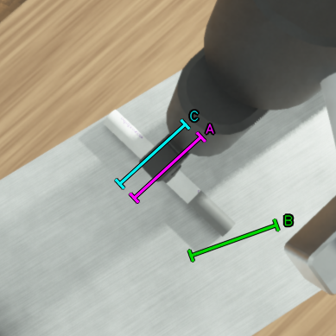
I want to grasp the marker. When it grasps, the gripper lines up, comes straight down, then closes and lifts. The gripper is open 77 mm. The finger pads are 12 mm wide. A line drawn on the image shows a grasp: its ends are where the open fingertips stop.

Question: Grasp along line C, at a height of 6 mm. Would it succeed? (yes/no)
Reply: yes
